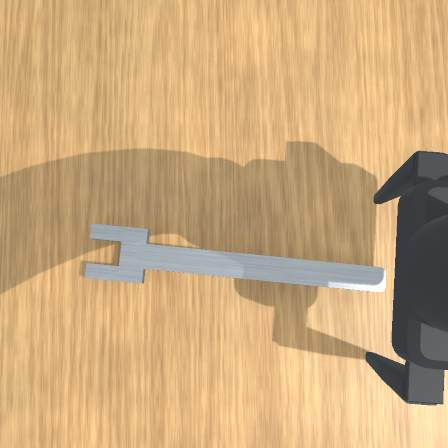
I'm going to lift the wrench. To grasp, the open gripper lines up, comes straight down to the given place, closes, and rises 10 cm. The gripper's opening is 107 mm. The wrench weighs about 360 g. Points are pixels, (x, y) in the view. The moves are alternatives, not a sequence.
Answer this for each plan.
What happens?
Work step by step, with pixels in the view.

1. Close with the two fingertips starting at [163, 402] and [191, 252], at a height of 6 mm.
Way in: a finger hits the wrench at [195, 248].
Answer: A finger hits the wrench on the way in.

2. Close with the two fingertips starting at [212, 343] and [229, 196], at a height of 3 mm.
Way in: clear.
The fingers overlap it by 8 mm from their tips.
Width at the pads: 17 mm
Once gripped, the pads press on it head-on.
Weight: about 360 g
Center of mass: [222, 264], 1 mm horizontally from the middle of where it's gripped
The pads can hold that.
Answer: It's held firmly, and lifts cleanly.

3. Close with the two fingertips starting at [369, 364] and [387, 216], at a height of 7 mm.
Way in: clear.
The fingers overlap it by 4 mm from their tips.
Width at the pads: 17 mm
Once gripped, the pads press on it head-on.
Weight: about 360 g
Center of mass: [222, 264], 114 mm horizontally from the middle of where it's gripped
That's more twist than the pads can resist.
Answer: It swings in the fingers, since they grip too far from its center of mass.

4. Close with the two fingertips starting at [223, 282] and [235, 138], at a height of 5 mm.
Way in: clear.
The fingers overlap it by 5 mm from their tips.
Width at the pads: 17 mm
Once gripped, the pads press on it head-on.
Weight: about 360 g
Center of mass: [222, 264], 2 mm horizontally from the middle of where it's gripped
The pads can hold that.
Answer: It's held firmly, and lifts cleanly.

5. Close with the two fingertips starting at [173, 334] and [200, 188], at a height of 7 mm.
Way in: clear.
The fingers overlap it by 4 mm from their tips.
Width at the pads: 17 mm
Once gripped, the pads press on it about 5° from head-on.
Weight: about 360 g
Center of mass: [222, 264], 26 mm horizontally from the middle of where it's gripped
The pads can hold that.
Answer: It's held firmly, and lifts cleanly.
